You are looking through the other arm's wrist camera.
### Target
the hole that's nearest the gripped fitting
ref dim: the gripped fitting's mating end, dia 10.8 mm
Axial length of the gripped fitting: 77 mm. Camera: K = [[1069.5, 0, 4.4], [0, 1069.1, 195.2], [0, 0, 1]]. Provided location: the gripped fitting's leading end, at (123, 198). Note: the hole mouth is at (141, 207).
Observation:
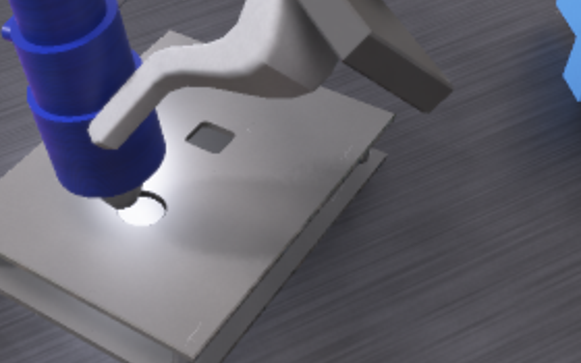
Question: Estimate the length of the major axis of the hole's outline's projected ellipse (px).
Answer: 48
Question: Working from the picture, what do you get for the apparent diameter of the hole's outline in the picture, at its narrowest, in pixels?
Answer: 33
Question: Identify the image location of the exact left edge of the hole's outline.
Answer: (116, 206)
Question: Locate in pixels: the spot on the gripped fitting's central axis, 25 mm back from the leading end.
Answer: (97, 119)
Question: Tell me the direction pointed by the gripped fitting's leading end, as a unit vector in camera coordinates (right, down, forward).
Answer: [0.30, 0.69, 0.66]
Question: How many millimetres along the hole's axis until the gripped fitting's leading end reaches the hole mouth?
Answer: 4.0 mm
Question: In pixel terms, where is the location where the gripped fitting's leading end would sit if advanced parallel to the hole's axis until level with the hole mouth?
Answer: (123, 210)
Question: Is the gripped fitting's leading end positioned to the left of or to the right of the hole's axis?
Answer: Left
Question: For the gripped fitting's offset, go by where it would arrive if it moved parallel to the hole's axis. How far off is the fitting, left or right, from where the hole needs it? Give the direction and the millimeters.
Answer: 4.1 mm left
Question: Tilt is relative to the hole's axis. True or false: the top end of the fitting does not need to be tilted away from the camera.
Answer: False
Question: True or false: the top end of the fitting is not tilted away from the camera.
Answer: True
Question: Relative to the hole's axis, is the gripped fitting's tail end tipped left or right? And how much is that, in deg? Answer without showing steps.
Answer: 13.6° left
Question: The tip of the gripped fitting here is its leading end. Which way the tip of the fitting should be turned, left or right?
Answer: It should be turned to the left.
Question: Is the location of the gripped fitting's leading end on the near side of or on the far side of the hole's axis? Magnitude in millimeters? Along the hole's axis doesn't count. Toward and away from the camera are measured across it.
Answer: 1.1 mm to the near side
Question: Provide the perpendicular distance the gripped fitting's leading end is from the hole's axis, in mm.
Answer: 4.2
